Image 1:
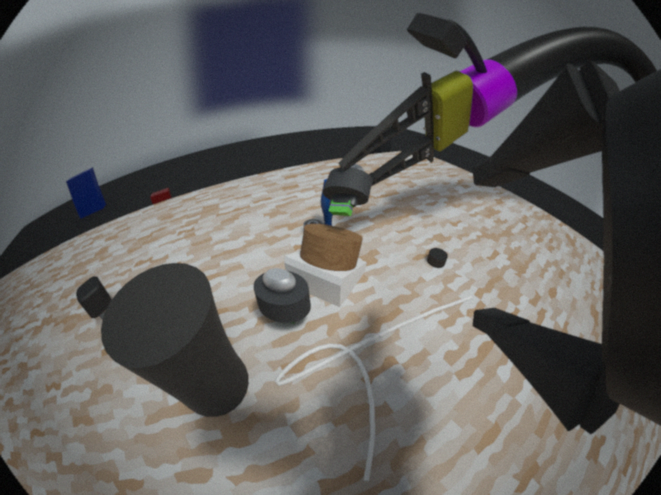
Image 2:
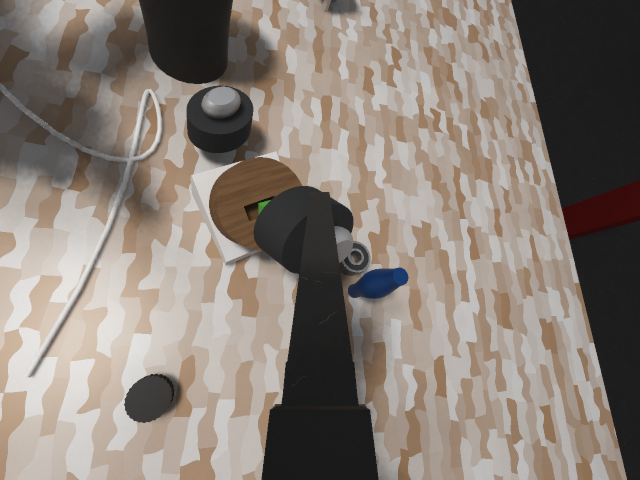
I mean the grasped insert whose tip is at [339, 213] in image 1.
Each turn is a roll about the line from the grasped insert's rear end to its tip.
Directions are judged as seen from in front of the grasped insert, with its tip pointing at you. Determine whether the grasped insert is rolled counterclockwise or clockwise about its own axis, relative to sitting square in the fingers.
counterclockwise

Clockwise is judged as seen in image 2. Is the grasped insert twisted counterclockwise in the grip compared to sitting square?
no

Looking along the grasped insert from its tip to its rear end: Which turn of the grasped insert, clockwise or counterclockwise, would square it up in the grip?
clockwise

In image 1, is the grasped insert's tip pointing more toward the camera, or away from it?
toward
